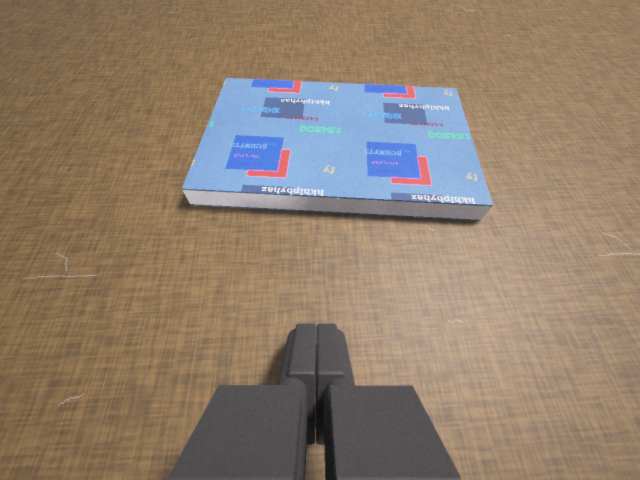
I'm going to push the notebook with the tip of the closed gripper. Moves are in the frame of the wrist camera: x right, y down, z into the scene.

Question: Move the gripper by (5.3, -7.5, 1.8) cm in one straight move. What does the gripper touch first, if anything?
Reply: Nothing

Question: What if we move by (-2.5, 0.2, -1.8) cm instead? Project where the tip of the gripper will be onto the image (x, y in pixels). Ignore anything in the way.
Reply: (236, 375)
